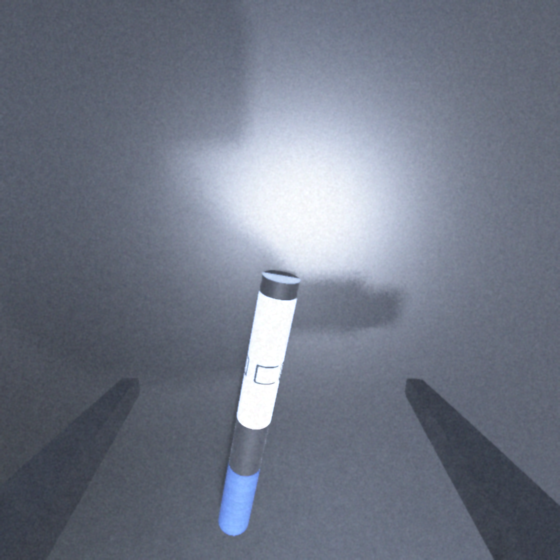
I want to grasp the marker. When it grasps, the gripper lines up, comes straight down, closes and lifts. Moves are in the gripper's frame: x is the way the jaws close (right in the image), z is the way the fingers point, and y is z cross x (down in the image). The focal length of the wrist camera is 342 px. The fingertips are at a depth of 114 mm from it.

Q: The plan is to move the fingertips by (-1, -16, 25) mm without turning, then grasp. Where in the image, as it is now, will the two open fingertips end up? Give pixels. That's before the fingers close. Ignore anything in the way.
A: (157, 310) and (385, 312)

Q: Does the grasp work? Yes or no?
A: No
